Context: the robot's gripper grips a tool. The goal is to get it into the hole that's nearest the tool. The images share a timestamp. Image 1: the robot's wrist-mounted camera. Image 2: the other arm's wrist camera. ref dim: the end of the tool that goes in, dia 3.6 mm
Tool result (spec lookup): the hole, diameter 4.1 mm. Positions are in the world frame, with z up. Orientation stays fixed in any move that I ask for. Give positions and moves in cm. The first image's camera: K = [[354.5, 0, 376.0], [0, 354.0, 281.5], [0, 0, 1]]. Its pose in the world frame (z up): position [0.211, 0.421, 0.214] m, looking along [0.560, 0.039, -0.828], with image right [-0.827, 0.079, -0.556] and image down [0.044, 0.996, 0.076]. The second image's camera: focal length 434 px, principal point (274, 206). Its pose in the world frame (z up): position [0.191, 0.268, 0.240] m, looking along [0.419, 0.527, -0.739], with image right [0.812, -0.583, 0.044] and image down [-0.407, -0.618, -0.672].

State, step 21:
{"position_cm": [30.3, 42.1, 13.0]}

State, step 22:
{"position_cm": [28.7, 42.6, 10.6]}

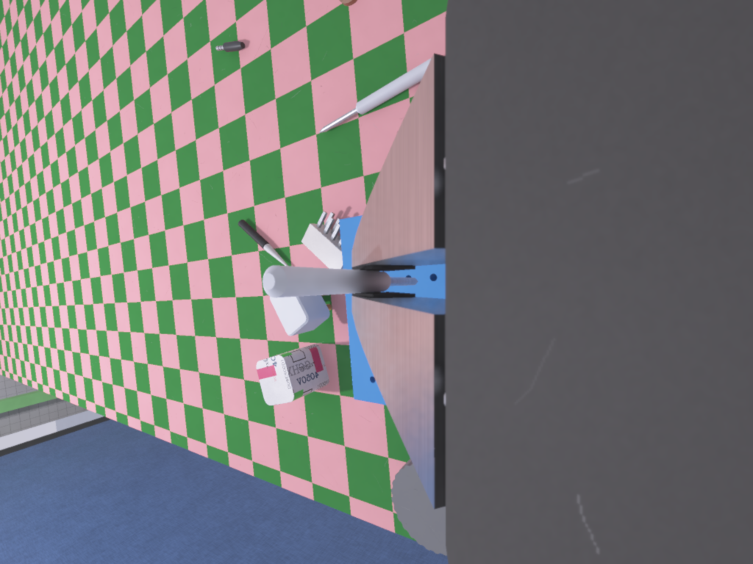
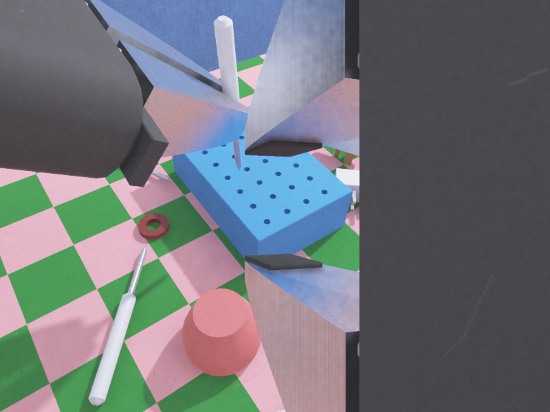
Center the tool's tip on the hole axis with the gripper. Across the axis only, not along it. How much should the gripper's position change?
[0.0, -0.1, 0.0]

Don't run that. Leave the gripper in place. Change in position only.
[0.0, 0.0, 0.0]

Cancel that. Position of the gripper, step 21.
[30.3, 42.1, 13.0]
